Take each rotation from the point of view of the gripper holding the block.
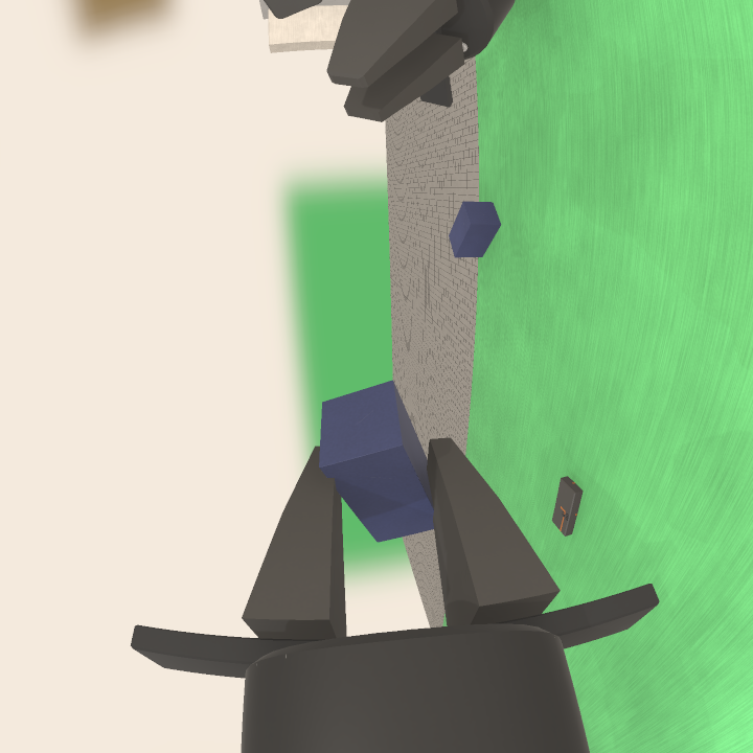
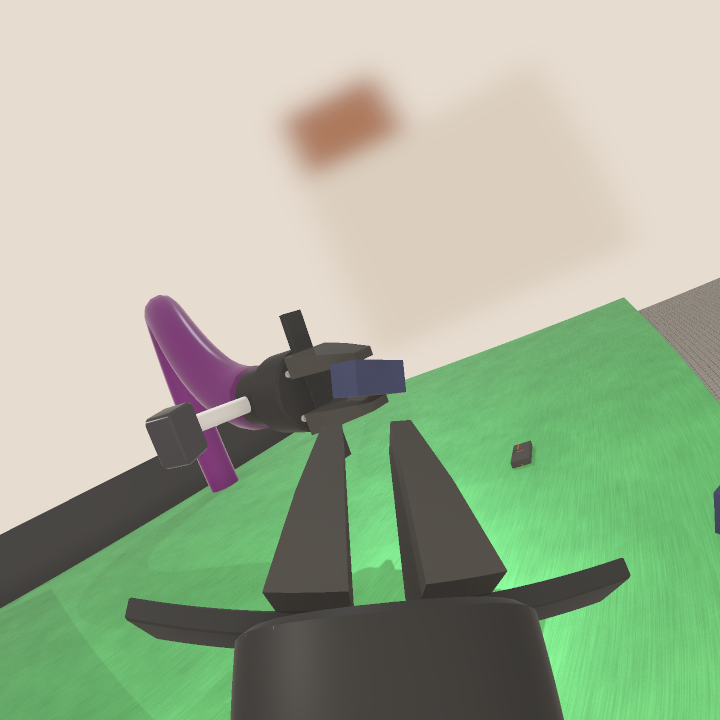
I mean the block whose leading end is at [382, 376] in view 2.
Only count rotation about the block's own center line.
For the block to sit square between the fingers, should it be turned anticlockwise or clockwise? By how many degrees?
18° clockwise
